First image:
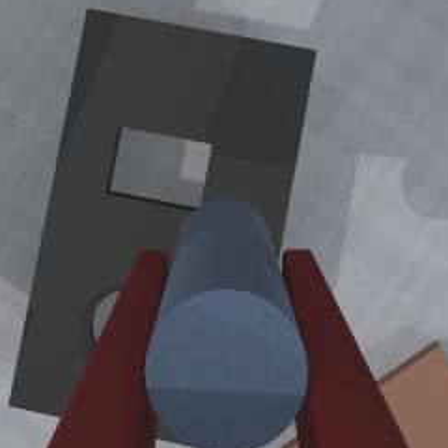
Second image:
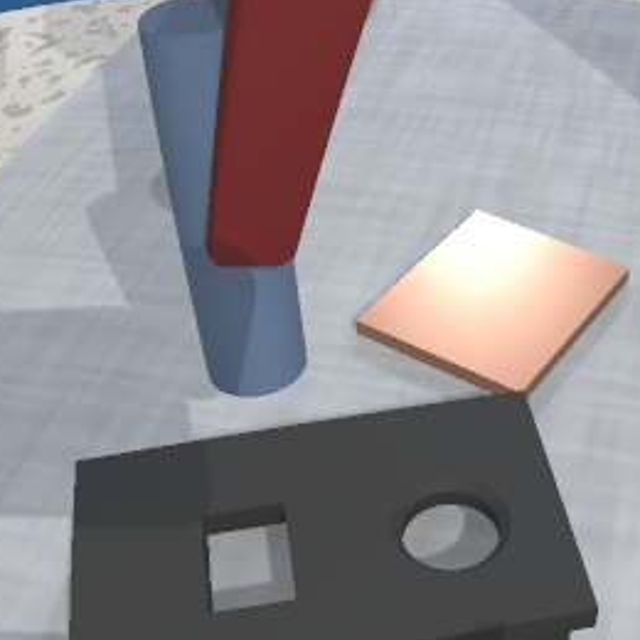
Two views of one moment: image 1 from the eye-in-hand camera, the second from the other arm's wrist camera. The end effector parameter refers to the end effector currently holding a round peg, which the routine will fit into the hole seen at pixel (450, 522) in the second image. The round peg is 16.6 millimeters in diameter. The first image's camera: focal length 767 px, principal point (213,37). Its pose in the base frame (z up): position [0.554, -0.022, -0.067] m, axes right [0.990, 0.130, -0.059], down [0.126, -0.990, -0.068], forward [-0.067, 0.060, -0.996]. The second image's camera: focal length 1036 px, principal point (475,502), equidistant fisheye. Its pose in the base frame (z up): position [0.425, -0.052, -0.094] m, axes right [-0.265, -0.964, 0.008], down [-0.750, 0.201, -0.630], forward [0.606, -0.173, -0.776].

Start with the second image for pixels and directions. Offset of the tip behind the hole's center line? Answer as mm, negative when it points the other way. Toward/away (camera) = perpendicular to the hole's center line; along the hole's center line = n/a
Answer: 16.0

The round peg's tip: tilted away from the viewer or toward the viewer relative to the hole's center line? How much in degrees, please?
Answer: 2.7 degrees toward

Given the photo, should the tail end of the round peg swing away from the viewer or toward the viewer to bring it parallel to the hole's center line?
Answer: toward
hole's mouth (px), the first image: (127,333)
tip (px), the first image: (224,244)
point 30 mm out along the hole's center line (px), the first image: (98,386)
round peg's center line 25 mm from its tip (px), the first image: (225,279)
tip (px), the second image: (257,363)
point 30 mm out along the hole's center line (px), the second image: (448,401)
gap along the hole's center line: 27.8 mm
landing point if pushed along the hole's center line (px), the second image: (279,474)
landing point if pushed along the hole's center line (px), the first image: (230,218)

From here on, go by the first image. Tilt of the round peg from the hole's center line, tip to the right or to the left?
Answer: left

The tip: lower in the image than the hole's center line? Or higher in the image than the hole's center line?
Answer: higher

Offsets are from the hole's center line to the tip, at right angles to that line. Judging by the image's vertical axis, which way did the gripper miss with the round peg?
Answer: Up
